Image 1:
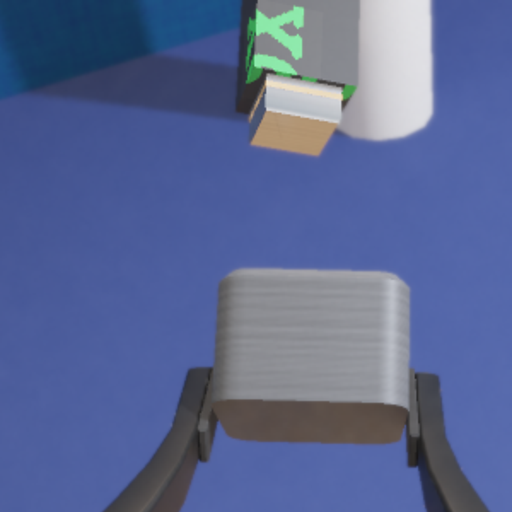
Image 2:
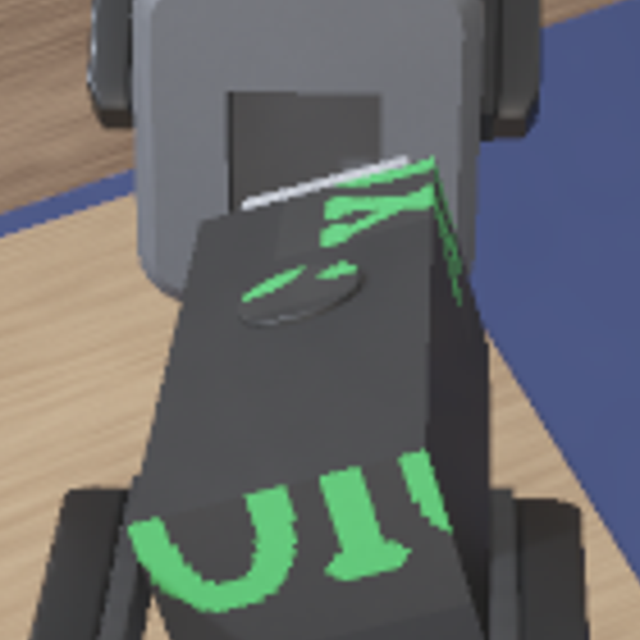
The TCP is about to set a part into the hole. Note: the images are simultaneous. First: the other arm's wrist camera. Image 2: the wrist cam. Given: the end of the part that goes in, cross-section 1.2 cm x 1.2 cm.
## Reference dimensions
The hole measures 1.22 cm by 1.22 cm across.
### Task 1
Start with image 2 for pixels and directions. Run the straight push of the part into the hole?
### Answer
Not yet. Twist the part 17 degrees clockwise, as seen from its rear end. Move the part 0.0042 m to the left and 0.0035 m away from the viewer. Then push it straight in.
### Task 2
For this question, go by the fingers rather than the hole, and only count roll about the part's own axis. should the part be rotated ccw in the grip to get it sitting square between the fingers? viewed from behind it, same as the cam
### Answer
no
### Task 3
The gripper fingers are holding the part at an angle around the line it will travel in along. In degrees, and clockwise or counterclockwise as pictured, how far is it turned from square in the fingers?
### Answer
17 degrees, counterclockwise
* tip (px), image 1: [293, 134]
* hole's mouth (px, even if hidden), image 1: [317, 303]
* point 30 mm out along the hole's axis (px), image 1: [323, 127]
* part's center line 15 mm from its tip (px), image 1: [296, 49]
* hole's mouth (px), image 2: [303, 167]
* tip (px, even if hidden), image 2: [349, 254]
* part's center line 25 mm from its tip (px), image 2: [334, 396]
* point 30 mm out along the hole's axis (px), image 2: [282, 308]
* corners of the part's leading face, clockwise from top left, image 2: [248, 201], [404, 157], [448, 306], [295, 346]
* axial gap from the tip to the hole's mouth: 0.0271 m
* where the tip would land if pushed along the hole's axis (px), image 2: [361, 131]
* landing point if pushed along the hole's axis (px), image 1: [286, 296]
